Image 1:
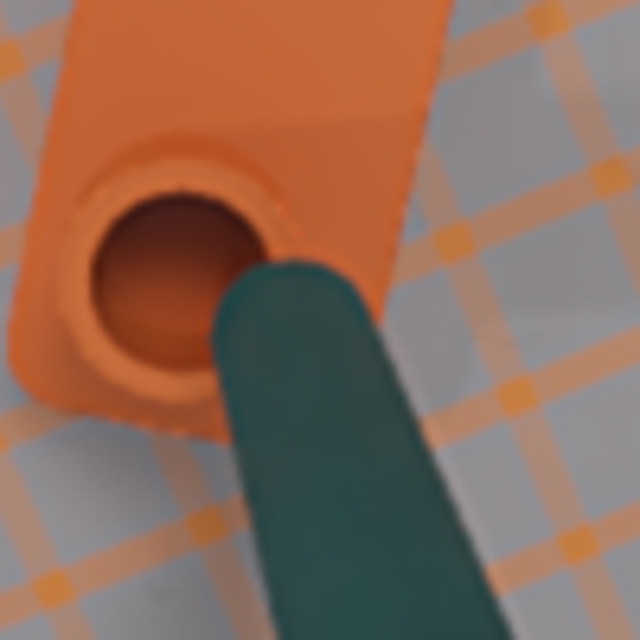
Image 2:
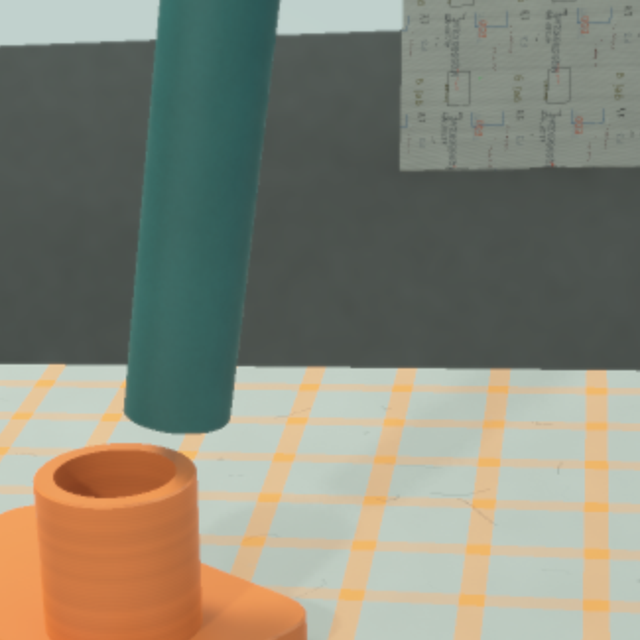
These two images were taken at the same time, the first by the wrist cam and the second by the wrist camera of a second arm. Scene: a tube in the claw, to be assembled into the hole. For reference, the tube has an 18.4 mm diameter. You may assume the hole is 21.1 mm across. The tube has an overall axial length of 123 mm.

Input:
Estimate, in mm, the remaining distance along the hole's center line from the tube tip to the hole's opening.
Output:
7.4 mm
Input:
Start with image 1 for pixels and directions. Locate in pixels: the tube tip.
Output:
[291, 337]
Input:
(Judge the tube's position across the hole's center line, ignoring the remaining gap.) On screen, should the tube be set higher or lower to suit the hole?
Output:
higher
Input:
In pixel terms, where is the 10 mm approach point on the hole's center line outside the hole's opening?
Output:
[181, 297]
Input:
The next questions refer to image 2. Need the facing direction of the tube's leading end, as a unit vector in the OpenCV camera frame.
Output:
[-0.05, 0.86, 0.50]
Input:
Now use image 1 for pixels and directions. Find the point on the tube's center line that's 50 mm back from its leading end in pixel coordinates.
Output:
[347, 503]
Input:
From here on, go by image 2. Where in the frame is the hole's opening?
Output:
[114, 473]
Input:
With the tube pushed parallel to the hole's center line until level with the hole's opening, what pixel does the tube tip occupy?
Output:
[178, 453]
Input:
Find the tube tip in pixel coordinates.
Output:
[176, 413]
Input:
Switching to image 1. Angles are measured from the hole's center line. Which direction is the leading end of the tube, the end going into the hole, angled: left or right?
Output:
left
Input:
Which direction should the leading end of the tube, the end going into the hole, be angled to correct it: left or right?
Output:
right
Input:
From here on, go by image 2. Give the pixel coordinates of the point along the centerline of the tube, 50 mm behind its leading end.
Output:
[207, 118]
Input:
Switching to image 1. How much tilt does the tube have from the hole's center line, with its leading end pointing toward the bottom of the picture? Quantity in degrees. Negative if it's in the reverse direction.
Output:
-7
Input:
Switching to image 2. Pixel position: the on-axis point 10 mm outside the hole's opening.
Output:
[111, 418]
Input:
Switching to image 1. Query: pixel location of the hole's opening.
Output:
[181, 282]
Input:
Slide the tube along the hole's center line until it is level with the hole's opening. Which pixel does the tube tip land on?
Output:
[289, 325]
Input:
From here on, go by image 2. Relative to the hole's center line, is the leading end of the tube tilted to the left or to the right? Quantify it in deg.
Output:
Left, 8 deg
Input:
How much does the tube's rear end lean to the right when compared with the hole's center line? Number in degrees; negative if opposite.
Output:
8
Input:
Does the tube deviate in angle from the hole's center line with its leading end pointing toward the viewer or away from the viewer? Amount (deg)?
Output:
Away, 1 deg
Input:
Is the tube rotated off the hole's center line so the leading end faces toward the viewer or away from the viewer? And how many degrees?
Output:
Away, 1 deg
